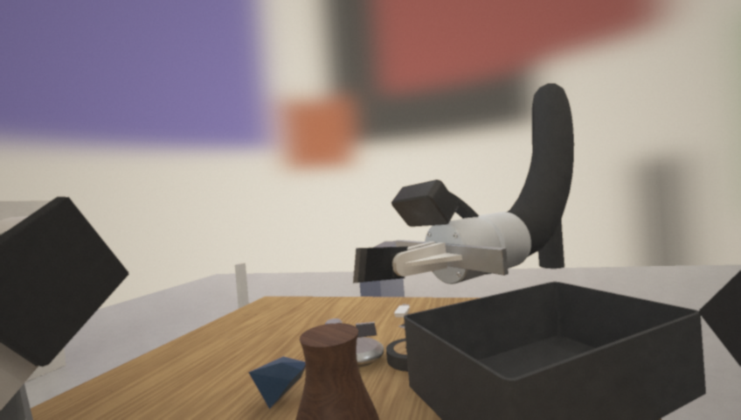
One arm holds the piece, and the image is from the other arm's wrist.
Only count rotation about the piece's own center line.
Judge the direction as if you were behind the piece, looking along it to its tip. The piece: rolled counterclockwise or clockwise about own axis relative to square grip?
counterclockwise
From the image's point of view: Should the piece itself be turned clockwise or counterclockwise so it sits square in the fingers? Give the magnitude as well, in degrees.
counterclockwise, 8 degrees
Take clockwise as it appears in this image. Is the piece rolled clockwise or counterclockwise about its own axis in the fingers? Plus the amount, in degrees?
clockwise, 8 degrees
